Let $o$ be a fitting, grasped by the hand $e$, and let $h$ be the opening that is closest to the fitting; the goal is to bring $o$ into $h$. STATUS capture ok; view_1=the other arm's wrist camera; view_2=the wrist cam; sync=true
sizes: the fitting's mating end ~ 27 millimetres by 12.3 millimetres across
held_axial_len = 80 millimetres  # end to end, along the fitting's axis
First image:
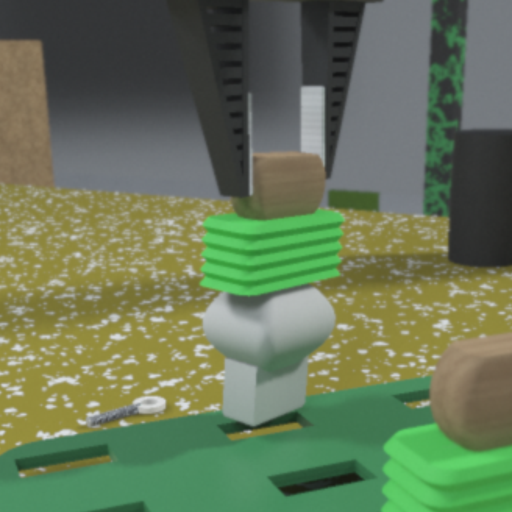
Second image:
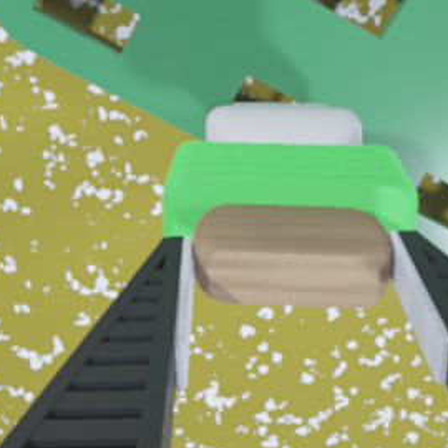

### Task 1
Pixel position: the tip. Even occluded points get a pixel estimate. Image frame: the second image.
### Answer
(278, 122)
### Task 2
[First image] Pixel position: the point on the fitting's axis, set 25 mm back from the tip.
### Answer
(269, 335)
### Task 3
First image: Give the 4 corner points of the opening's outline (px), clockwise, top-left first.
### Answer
(216, 425), (296, 411), (314, 425), (231, 440)
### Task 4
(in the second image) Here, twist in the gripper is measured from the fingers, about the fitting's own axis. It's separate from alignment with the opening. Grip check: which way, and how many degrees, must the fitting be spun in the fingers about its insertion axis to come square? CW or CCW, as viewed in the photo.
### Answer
CCW 2°
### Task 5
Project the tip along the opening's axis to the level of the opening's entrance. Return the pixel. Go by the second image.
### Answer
(277, 116)
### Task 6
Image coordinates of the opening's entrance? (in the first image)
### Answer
(265, 425)
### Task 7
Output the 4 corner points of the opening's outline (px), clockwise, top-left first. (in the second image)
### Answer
(248, 74), (329, 118), (305, 154), (225, 112)
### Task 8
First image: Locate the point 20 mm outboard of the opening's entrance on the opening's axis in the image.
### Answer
(264, 366)
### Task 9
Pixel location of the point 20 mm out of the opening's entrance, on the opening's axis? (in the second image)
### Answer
(284, 142)
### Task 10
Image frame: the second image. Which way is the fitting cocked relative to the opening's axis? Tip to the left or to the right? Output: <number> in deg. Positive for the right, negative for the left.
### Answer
3
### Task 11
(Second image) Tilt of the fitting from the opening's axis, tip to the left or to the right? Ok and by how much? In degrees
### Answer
3° right
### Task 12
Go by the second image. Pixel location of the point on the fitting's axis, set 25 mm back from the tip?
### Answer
(281, 154)
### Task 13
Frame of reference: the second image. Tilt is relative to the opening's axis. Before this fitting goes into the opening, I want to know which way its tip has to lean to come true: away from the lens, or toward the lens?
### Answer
Toward the lens
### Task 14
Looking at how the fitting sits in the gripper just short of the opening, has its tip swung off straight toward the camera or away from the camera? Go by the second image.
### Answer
Its tip has swung 4° away from the camera.
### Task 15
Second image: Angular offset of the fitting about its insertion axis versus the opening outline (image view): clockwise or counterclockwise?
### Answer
counterclockwise
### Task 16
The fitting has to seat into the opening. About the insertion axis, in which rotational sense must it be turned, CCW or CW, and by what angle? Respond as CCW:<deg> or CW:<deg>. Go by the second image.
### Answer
CW:30
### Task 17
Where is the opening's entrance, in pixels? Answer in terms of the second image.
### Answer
(277, 115)
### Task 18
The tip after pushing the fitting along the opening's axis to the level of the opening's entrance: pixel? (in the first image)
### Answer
(264, 425)
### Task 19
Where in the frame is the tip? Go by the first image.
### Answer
(264, 411)
